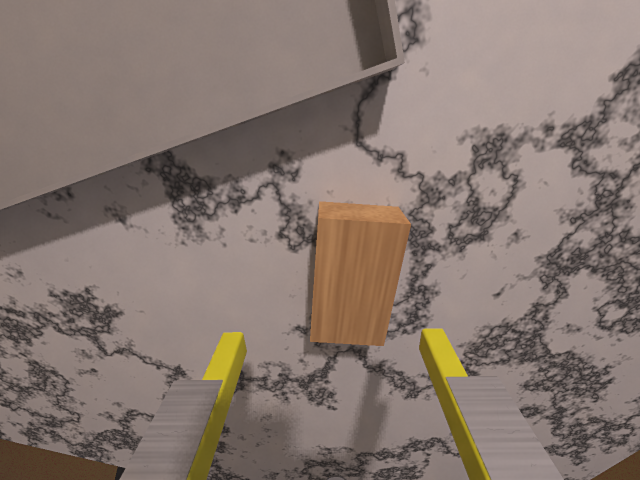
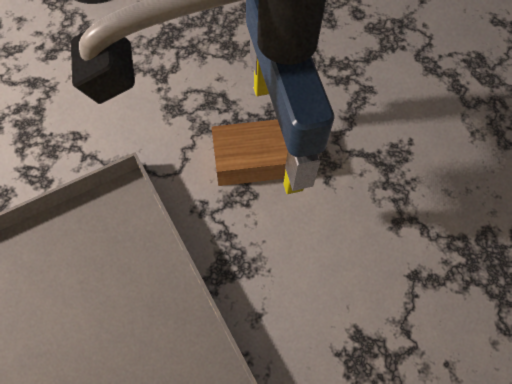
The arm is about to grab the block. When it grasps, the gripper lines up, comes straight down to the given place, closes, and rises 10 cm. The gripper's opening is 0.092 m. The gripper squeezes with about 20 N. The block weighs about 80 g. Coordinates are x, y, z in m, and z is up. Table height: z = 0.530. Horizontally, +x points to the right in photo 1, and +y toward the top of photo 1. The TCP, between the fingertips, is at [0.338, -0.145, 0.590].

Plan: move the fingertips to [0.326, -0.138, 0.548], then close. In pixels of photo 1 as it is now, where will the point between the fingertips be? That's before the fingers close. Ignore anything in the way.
[311, 283]

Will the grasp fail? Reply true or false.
true

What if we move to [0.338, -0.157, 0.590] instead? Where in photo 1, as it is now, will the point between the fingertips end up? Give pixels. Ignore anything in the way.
[331, 357]

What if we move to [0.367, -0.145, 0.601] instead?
[391, 358]

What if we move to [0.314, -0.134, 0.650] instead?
[259, 457]

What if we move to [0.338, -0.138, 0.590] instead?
[332, 330]
